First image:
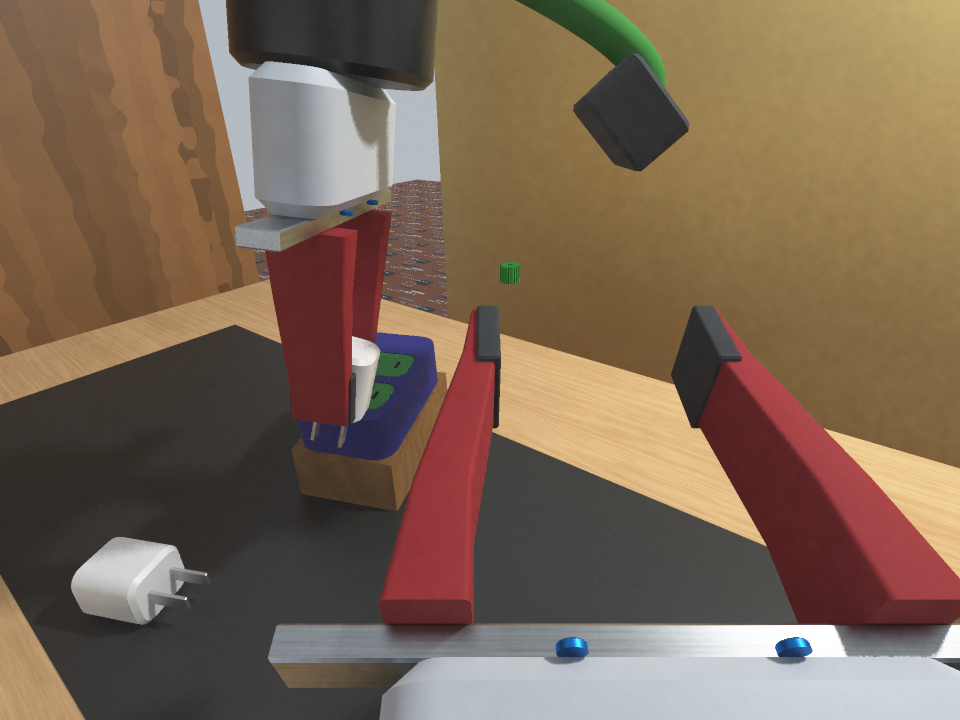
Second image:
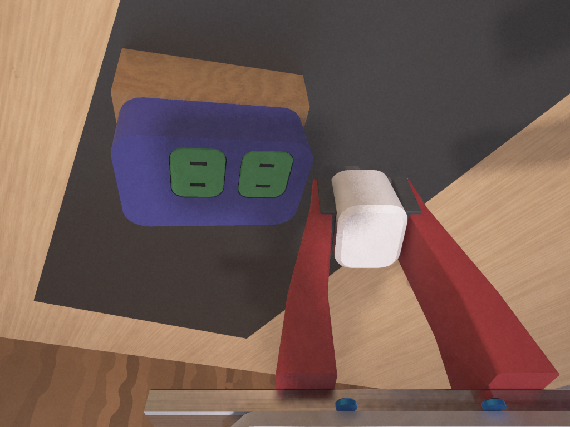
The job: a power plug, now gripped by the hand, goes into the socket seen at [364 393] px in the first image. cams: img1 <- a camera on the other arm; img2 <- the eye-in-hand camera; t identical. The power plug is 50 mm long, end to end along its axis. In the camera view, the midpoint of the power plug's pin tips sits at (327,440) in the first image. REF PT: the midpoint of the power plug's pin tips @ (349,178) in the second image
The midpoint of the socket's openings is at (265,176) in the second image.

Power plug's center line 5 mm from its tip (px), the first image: (329,431)
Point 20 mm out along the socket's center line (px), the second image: (271,208)
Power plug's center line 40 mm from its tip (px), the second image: (365,226)
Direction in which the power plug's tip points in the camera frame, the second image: [0.00, -0.54, 0.84]
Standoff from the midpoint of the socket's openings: 0.0026 m
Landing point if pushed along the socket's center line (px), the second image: (348,175)
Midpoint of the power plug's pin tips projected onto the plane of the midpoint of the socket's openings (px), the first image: (329,445)
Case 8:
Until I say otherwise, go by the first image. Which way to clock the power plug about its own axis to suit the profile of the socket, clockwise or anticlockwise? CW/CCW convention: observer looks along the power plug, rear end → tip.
Clockwise
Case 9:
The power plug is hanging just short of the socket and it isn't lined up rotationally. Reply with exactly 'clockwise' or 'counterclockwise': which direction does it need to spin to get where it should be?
clockwise
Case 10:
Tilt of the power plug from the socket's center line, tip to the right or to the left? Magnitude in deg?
Left, 20°
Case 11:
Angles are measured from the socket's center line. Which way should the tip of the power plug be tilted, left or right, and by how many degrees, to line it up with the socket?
Right, 20 degrees
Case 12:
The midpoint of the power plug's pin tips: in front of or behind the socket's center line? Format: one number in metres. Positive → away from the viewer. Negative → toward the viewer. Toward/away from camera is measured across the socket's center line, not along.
-0.0346
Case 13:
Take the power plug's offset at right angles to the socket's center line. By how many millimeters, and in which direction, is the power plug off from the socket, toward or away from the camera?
34.6 mm toward the camera
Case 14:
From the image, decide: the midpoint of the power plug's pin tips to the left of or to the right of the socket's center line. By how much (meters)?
Left, 0.0218 m
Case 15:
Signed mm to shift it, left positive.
-21.8 mm
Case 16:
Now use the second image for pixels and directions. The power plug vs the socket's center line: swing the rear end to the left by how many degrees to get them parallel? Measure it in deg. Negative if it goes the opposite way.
-5
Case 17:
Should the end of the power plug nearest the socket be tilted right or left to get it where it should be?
left
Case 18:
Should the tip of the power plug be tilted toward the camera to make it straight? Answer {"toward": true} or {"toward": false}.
{"toward": true}
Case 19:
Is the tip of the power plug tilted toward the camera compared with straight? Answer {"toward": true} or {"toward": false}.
{"toward": false}
